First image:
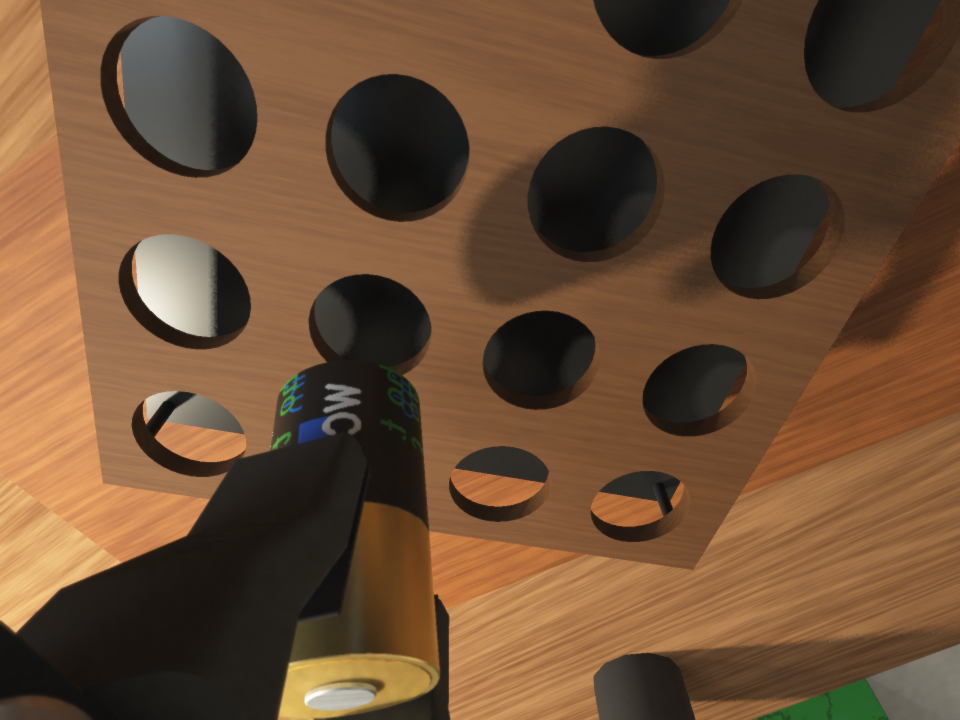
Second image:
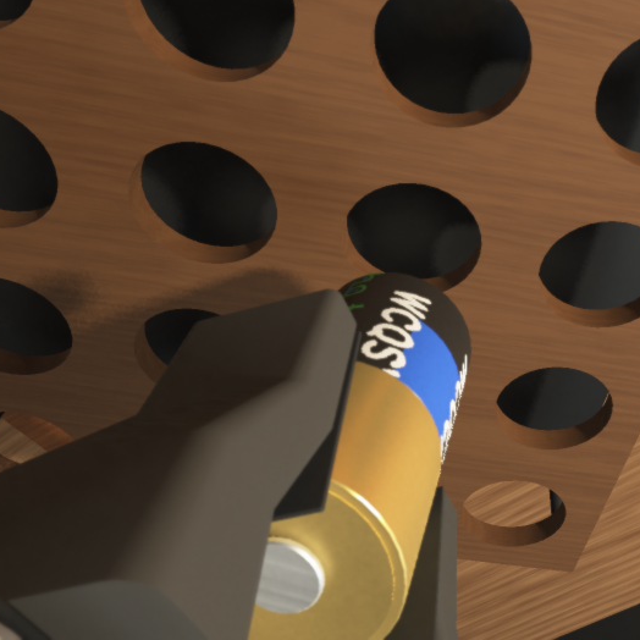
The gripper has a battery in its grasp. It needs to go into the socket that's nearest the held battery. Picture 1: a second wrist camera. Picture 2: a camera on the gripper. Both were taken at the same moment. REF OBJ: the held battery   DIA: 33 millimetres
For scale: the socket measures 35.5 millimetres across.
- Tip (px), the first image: (350, 406)
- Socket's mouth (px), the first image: (370, 330)
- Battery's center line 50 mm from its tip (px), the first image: (343, 623)
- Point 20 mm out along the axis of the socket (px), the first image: (359, 367)
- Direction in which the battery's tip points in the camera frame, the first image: [-0.13, -0.71, 0.69]
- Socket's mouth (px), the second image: (412, 242)
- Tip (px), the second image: (394, 343)
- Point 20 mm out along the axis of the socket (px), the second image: (404, 293)
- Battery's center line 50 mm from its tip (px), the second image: (311, 511)
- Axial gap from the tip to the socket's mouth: 36.8 mm
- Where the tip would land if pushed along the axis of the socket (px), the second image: (409, 242)
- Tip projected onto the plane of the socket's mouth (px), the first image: (372, 330)
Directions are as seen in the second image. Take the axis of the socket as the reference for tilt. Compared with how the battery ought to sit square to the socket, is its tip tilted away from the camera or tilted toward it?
Away from the camera
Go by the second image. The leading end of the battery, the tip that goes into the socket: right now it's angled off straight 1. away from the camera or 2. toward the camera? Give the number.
1
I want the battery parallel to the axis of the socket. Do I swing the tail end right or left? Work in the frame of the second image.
Right
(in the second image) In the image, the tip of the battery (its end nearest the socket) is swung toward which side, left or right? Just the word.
right
